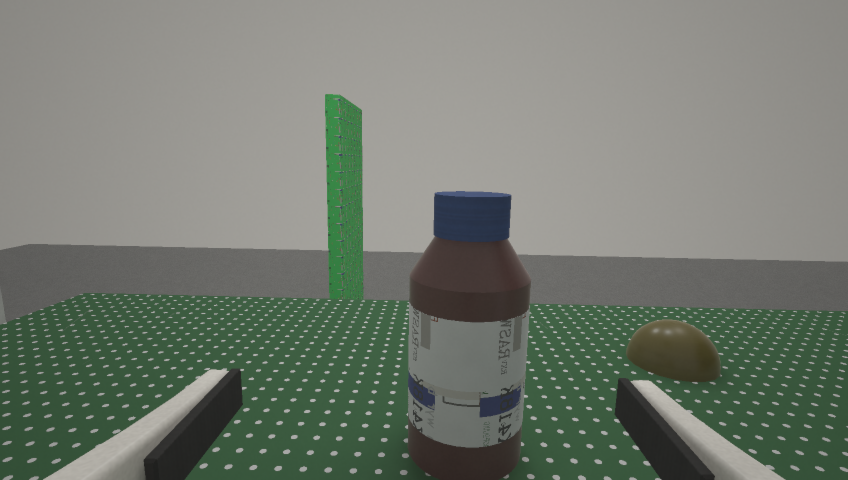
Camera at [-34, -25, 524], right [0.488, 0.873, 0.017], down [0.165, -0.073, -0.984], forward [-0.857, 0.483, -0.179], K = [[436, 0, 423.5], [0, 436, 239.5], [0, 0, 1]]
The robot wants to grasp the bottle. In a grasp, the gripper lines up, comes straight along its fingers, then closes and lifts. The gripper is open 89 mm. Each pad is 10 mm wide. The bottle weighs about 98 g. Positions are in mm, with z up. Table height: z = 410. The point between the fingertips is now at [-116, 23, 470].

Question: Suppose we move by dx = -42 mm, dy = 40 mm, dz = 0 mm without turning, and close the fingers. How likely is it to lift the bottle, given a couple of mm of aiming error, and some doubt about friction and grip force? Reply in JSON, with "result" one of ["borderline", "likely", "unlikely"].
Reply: {"result": "borderline"}
